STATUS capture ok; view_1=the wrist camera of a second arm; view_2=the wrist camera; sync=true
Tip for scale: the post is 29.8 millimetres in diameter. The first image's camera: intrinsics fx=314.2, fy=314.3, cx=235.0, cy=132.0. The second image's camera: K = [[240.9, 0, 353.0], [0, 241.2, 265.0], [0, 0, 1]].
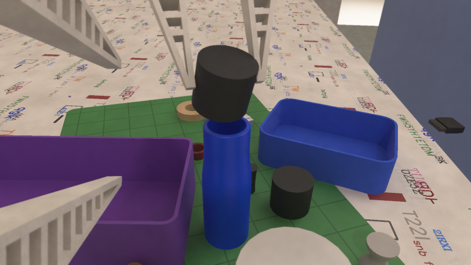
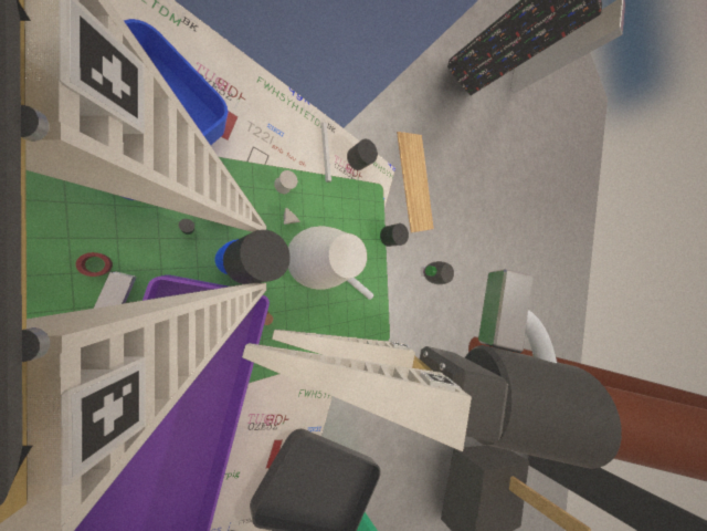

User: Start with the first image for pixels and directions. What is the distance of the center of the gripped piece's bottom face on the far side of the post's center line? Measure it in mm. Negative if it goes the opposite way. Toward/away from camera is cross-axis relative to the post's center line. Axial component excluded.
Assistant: 1.0

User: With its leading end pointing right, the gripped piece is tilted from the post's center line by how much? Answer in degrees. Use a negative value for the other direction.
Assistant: -10

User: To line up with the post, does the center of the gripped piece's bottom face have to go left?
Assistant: No

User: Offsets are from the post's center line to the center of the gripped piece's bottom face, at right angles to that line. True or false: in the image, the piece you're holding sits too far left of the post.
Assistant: True

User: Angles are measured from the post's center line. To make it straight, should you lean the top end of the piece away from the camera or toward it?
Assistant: away
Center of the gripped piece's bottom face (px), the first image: (219, 103)
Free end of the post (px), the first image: (226, 124)
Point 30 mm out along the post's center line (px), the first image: (227, 78)
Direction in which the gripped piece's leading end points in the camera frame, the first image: [-0.20, 0.72, 0.67]
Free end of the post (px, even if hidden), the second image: (247, 256)
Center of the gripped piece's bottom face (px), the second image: (247, 261)
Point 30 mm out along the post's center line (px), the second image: (255, 255)
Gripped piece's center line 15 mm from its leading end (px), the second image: (257, 258)
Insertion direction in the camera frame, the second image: [-0.54, 0.00, 0.84]
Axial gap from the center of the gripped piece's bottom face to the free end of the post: 13.7 mm
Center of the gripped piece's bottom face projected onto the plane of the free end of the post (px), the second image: (244, 261)
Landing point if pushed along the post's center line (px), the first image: (219, 123)

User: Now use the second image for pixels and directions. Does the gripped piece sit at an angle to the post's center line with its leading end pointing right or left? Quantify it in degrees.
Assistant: Left, 14°

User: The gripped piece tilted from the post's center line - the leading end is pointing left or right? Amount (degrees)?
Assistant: Left, 14°
